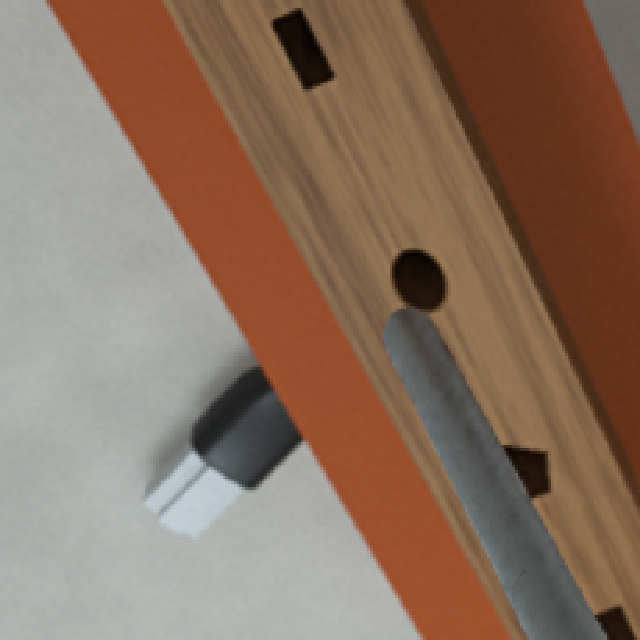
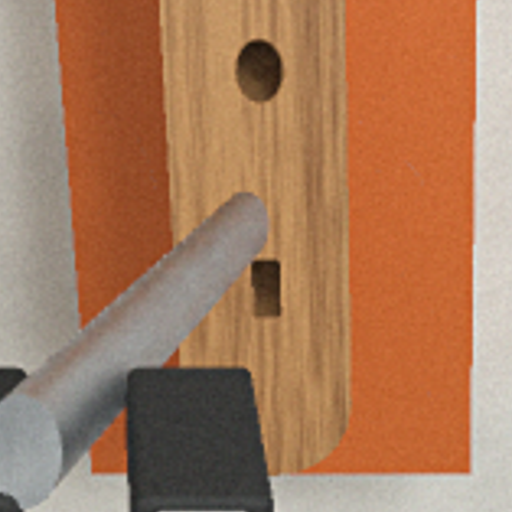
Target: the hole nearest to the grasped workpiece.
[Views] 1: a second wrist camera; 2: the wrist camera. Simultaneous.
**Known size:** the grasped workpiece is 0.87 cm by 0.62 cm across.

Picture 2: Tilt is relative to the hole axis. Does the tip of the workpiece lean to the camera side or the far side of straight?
It leans to the far side, by 8°.
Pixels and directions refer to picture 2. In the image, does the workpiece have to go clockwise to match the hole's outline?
No.
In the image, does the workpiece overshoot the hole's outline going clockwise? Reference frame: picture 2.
Yes.
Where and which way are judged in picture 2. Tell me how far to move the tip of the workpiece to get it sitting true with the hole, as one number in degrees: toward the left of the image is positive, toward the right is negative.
10°
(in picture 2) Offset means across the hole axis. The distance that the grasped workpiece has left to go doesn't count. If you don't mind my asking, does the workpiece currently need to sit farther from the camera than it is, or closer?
closer
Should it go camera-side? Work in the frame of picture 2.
Yes.
